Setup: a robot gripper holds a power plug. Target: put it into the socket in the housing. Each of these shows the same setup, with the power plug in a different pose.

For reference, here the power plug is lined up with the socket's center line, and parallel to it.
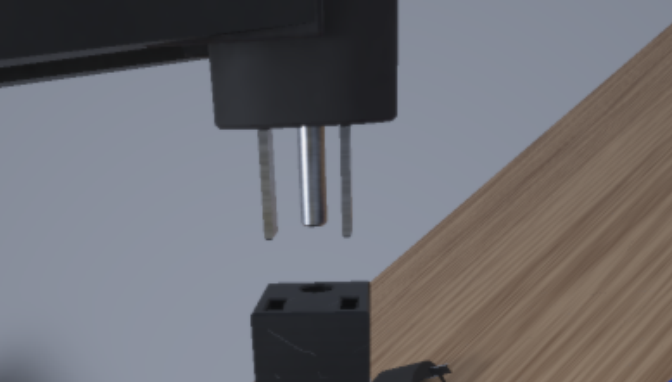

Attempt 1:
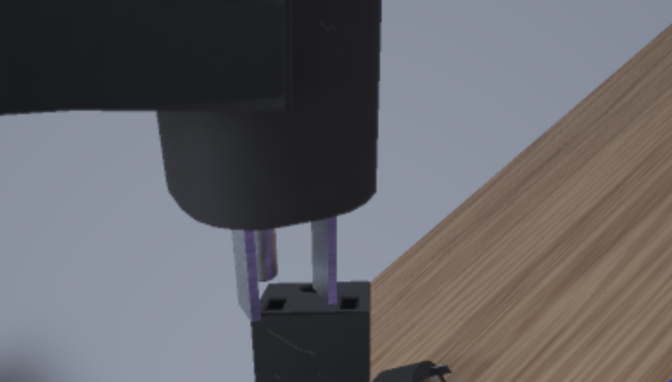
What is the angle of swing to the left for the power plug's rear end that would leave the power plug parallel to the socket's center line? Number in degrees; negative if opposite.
0

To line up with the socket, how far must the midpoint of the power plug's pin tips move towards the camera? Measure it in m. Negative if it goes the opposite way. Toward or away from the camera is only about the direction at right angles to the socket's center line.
-0.0113

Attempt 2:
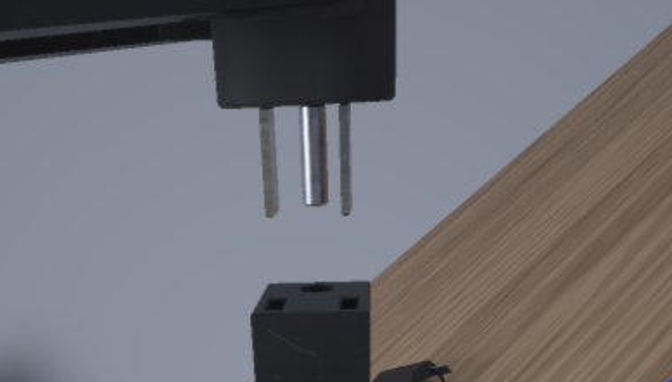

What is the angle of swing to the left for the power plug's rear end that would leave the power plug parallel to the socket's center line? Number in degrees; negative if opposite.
0

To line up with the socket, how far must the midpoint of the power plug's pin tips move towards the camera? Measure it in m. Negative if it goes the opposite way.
0.0043

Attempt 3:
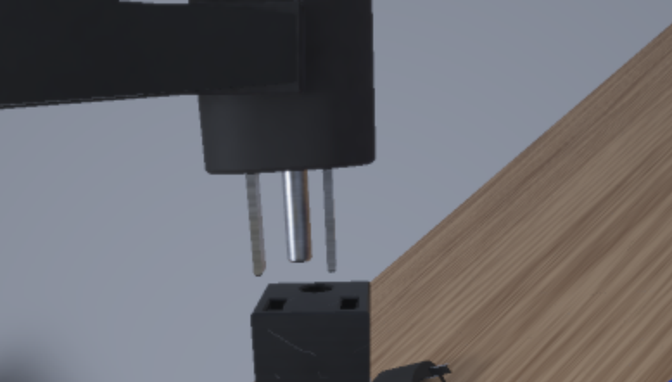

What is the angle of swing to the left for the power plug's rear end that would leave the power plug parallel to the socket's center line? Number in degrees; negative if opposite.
-1

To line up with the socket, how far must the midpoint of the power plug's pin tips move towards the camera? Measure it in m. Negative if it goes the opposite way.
0.0048

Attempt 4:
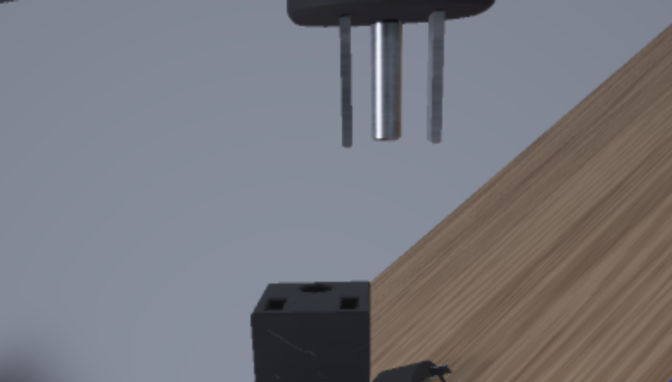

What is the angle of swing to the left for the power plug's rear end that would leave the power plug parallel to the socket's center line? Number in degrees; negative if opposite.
0

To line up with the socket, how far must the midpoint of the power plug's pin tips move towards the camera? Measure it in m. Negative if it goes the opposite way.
-0.0078

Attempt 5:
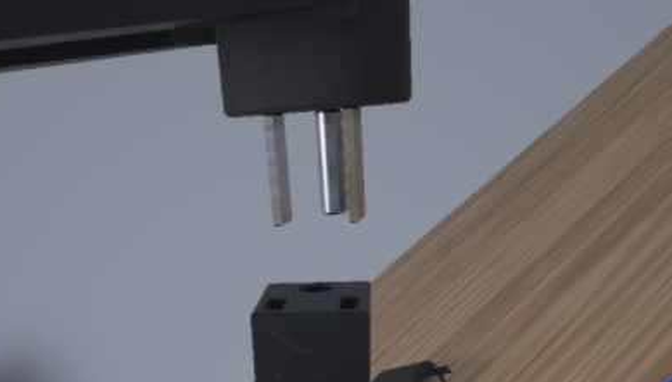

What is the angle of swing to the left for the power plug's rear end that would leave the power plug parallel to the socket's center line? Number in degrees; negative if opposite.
-2

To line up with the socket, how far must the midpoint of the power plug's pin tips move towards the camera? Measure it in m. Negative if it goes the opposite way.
-0.0002

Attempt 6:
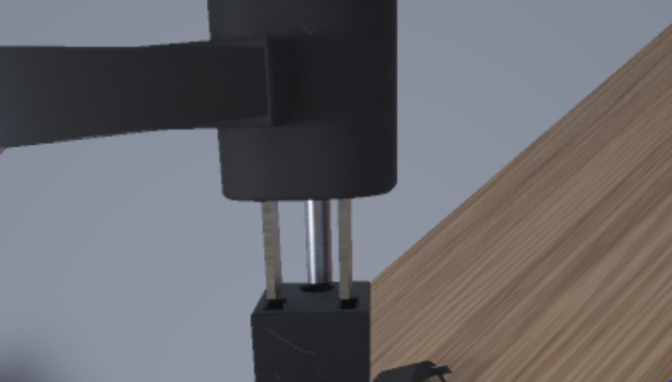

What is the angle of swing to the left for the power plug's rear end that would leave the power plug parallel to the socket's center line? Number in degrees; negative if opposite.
0

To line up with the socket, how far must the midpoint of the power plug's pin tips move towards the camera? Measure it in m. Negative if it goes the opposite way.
0.0027

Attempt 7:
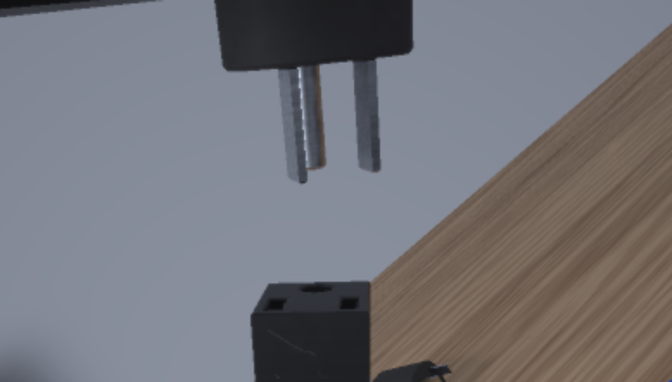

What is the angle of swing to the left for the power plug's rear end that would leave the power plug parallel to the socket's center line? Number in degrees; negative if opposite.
-3

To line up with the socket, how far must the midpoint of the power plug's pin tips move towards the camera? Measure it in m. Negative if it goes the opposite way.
0.0040
